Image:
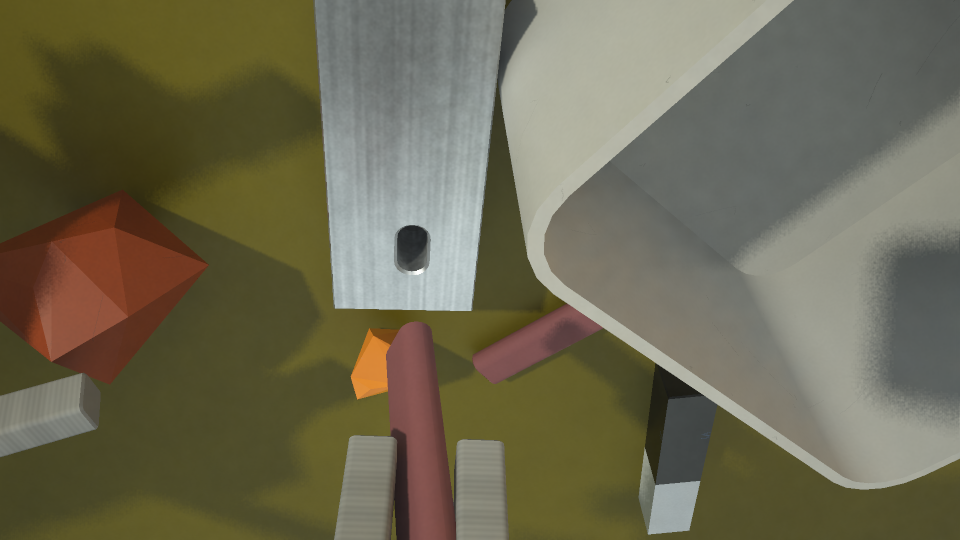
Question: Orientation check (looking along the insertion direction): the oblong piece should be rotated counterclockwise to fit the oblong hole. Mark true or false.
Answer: True

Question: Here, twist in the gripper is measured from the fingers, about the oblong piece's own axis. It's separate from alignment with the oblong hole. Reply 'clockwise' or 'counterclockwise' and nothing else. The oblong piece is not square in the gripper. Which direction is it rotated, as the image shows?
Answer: clockwise

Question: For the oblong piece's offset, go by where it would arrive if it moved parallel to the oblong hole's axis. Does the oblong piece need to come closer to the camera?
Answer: Yes.

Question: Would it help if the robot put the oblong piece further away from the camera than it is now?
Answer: No

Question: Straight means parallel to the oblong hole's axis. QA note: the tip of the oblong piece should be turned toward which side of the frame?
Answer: Right

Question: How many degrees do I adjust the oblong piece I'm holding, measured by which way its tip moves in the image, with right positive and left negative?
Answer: 5°

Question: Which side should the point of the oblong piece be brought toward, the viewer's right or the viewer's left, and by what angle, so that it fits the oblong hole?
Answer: The viewer's right, 5°
